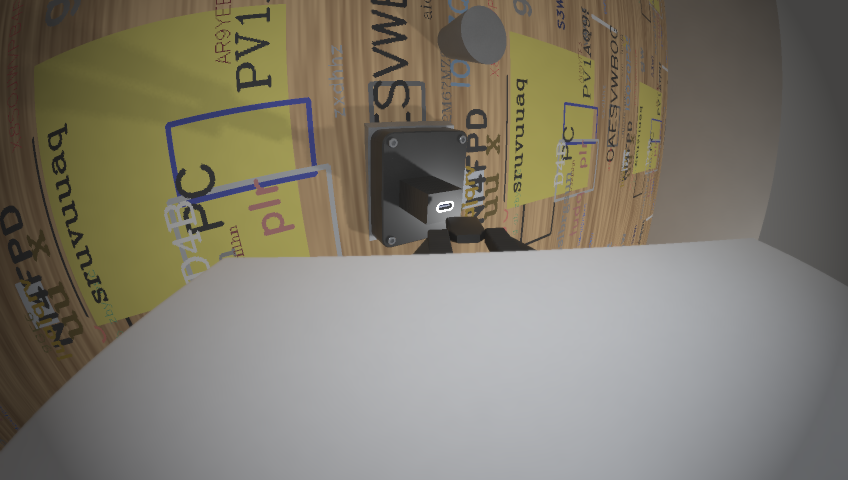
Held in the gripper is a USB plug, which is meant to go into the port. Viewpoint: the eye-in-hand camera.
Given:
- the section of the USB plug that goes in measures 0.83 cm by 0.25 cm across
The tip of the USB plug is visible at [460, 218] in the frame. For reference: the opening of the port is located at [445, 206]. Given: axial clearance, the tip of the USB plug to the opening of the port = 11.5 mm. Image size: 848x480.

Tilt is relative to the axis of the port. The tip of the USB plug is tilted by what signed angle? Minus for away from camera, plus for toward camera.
-34°
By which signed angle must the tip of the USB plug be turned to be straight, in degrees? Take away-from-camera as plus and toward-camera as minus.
-34°
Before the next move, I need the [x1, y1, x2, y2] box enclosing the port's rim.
[438, 202, 452, 210]
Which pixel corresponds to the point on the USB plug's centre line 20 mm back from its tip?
[465, 230]
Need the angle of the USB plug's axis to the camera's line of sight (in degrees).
16 degrees
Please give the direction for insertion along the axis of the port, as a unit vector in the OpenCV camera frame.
[-0.55, -0.39, 0.74]
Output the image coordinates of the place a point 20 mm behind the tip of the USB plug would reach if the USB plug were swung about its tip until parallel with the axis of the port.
[488, 234]
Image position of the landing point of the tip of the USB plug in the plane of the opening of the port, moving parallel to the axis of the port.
[446, 211]
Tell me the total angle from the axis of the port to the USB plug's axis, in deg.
35 degrees
